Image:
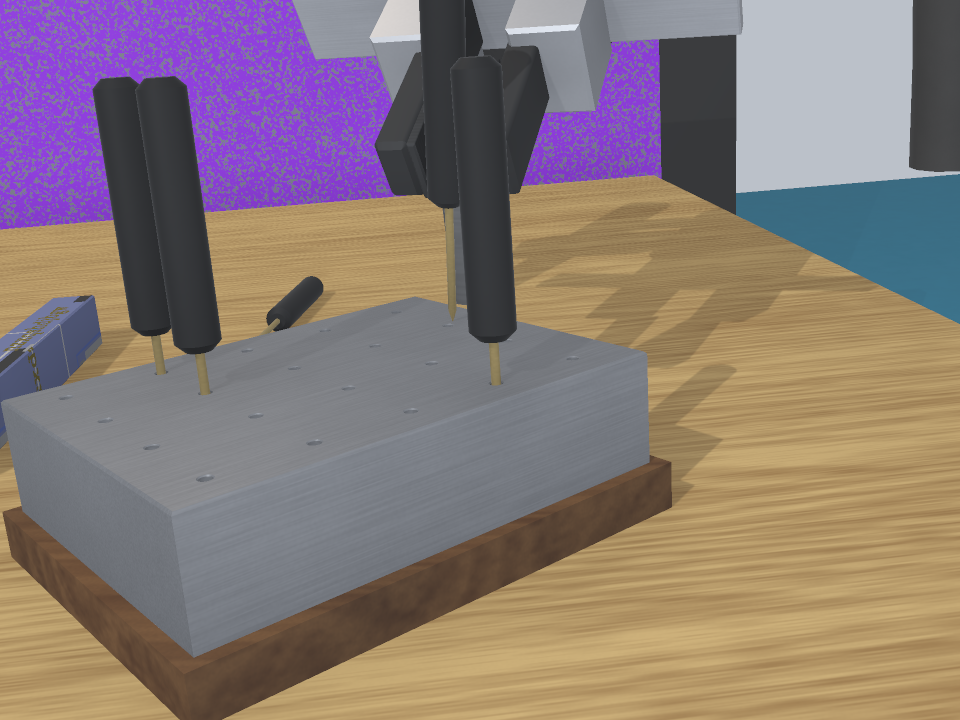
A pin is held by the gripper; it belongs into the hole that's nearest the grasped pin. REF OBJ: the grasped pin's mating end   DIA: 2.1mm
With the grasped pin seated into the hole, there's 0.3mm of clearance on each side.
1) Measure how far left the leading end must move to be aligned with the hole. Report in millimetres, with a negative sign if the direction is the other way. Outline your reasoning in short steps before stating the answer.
Leading end at (452, 320), hole at (448, 325)
Gap along the axis ≈ 0.2 mm
Pushed straight in, it lands at (452, 321)
Its miss has a component of 4.9 px right
Scale that way ≈ 3.92 px/mm
Offset = 4.9 / 3.92 = 1.3 mm
Final answer: 1.3

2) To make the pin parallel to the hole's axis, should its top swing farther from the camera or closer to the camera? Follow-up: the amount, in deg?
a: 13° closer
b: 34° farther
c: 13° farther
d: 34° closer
c

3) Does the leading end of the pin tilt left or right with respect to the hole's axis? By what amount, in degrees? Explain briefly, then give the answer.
Leading end at (452, 320)
50 mm back along its center line: (446, 132)
If it were straight, that would be at (437, 123)
The difference has a component of 7.4 px right
At about 4.19 px/mm, that's 7.4 / 4.19 = 1.8 mm
Its top leans asin(1.8 / 50) = 2° that way, so its leading end points left
Final answer: left, 2°

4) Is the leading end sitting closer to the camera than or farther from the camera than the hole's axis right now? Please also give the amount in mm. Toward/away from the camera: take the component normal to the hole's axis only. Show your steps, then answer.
Leading end at (452, 320), hole at (448, 325)
Gap along the axis ≈ 0.2 mm
Pushed straight in, it lands at (452, 321)
Its miss has a component of 3.4 px farther from the camera
Scale that way ≈ 1.02 px/mm
Offset = 3.4 / 1.02 = 3.3 mm
Final answer: farther, 3.3 mm
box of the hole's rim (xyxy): [442, 323, 453, 326]
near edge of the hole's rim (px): (448, 326)
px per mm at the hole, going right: 3.9
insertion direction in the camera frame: [0.07, 0.95, 0.29]
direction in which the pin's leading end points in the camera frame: [0.02, 0.86, 0.50]
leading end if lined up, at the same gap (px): (448, 324)
